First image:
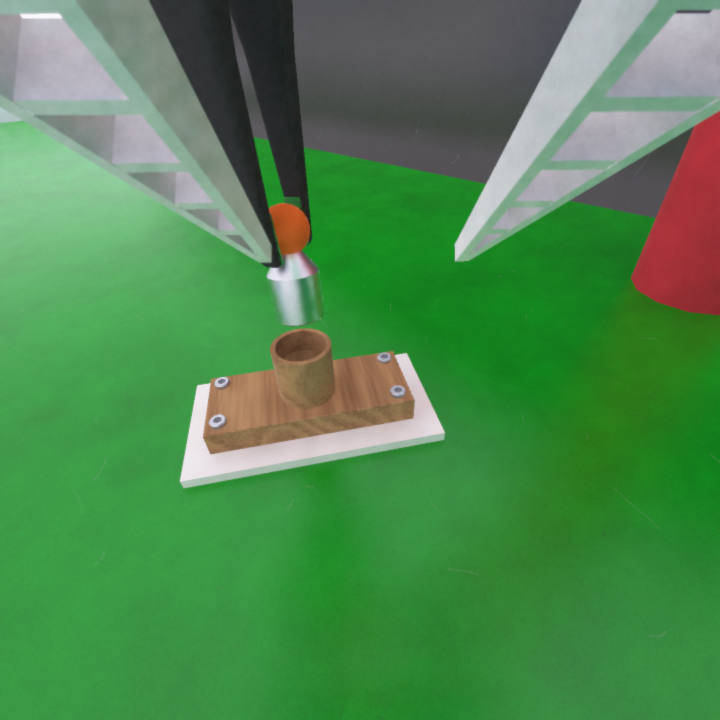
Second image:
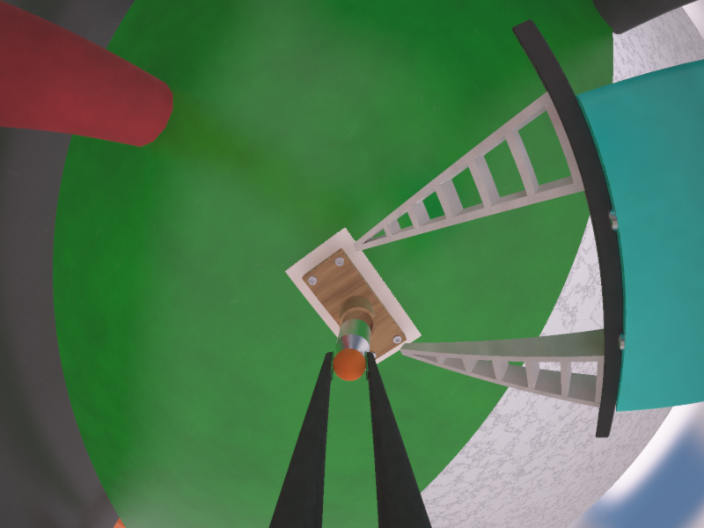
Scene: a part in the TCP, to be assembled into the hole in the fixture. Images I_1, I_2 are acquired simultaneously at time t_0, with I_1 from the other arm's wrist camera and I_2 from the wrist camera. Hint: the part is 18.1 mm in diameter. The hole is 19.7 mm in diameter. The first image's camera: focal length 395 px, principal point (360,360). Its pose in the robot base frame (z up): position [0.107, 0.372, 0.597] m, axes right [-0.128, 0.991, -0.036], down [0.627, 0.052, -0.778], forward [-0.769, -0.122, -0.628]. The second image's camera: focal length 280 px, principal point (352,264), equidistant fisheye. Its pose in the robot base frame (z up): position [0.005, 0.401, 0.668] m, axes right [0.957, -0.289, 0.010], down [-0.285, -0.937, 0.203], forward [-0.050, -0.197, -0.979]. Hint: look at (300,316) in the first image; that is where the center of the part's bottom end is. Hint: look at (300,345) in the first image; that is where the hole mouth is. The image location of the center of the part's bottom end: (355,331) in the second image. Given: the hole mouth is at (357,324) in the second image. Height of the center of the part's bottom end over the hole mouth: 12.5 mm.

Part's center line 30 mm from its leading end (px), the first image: (285,232)
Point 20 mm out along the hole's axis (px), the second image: (358,339)
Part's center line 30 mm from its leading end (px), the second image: (349,363)
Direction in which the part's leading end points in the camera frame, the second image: [0.10, -0.31, 0.94]
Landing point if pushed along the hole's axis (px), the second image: (354,323)
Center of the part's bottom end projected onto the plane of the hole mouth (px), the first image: (305,343)
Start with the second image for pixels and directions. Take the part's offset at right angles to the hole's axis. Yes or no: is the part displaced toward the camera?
Yes
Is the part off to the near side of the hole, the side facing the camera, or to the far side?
near
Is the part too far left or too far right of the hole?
left
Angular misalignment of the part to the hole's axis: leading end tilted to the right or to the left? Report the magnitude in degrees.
Right, 6.9°
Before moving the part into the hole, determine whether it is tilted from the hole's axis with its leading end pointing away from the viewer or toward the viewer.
Toward
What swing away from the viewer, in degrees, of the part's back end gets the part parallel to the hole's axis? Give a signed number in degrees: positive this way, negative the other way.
-6.1
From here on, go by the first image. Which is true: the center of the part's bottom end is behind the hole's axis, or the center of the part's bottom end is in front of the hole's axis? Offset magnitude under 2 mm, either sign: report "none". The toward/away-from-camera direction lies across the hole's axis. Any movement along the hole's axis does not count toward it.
none
